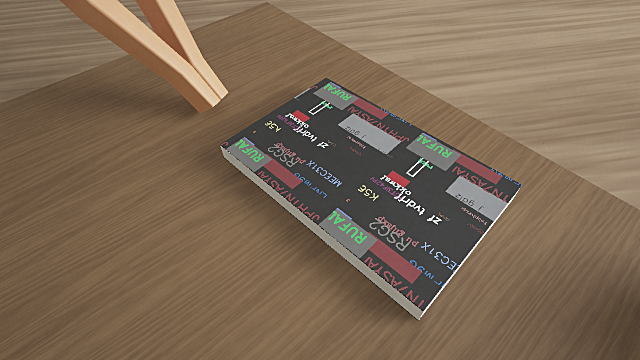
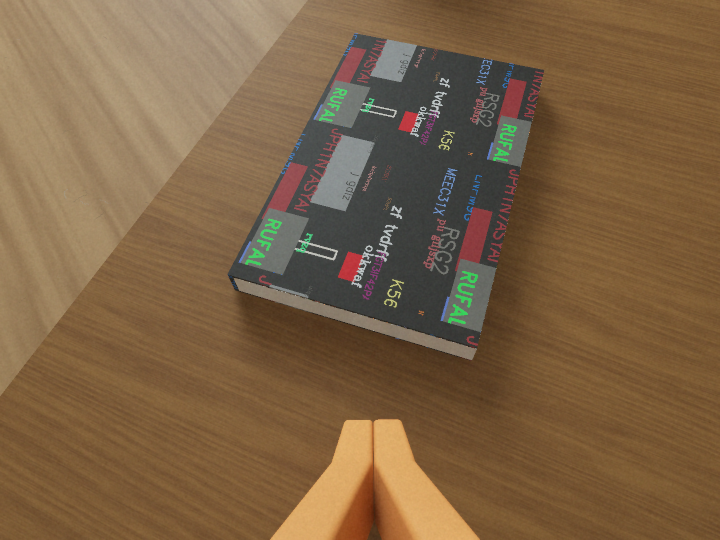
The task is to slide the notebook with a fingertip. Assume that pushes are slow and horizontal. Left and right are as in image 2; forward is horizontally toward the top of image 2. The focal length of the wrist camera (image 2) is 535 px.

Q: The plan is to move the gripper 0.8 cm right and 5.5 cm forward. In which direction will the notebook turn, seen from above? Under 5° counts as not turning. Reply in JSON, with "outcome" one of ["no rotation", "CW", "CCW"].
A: {"outcome": "no rotation"}
